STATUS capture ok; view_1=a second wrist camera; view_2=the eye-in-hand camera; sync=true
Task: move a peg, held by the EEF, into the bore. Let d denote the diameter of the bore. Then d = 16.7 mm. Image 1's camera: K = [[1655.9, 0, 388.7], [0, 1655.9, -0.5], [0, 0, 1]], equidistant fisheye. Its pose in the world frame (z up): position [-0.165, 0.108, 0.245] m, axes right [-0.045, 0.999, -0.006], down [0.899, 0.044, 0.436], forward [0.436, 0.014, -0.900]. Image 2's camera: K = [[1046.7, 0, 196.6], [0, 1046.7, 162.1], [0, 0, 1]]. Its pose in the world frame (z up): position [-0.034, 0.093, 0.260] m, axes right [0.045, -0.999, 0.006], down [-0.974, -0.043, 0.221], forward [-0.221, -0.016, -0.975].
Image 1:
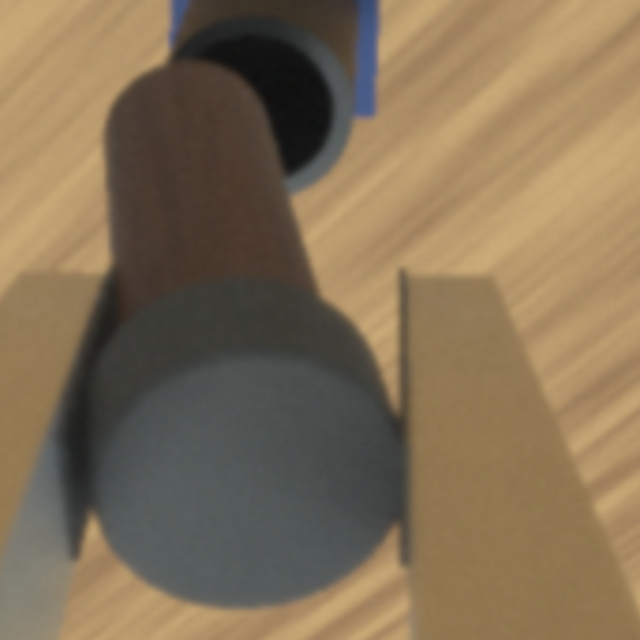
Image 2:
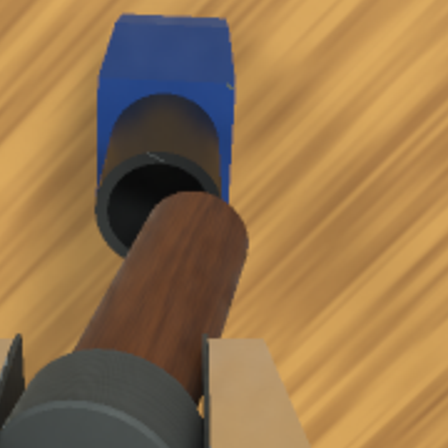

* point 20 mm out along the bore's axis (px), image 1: (237, 190)
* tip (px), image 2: (196, 240)
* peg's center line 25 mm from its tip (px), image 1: (206, 251)
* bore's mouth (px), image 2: (158, 211)
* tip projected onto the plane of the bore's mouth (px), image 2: (196, 215)
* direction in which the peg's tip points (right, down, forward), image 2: [0.18, -0.35, 0.92]
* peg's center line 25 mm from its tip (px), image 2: (161, 319)
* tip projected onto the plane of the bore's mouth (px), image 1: (196, 104)

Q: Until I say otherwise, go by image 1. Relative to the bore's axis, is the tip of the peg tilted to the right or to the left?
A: left

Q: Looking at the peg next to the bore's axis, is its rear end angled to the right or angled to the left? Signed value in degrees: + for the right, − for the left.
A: 10
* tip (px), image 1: (185, 138)
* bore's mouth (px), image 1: (254, 110)
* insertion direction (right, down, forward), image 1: [0.00, -0.30, 0.95]
